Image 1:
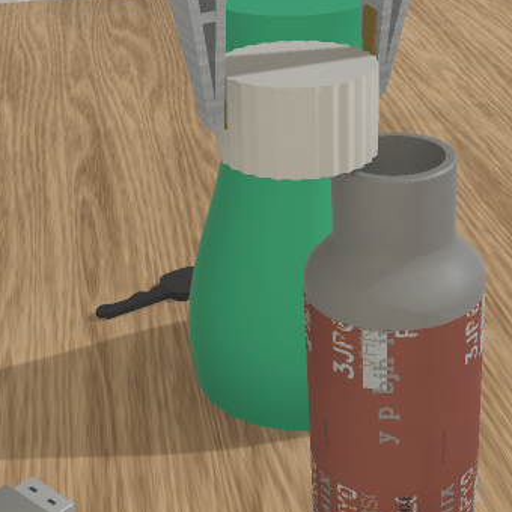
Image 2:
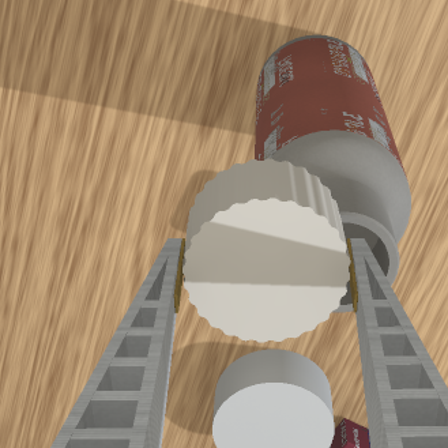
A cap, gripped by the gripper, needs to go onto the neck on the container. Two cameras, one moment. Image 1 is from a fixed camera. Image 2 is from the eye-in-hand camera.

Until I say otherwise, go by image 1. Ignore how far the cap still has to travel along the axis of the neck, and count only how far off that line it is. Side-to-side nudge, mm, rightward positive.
19.8 mm
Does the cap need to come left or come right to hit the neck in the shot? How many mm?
Right, 19.8 mm
